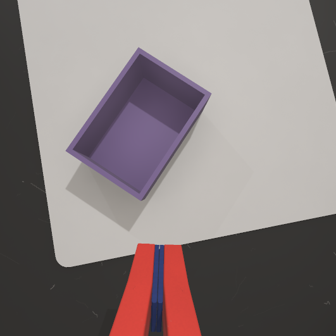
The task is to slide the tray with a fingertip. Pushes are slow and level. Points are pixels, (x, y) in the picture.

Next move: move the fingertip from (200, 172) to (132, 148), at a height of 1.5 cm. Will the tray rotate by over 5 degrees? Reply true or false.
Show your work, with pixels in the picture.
In the picture, it goes mostly left.
The center of mass is at (142, 130).
The push's line passes below the center of mass.
Pushing left, below the center of mass, turns it clockwise.
Answer: true
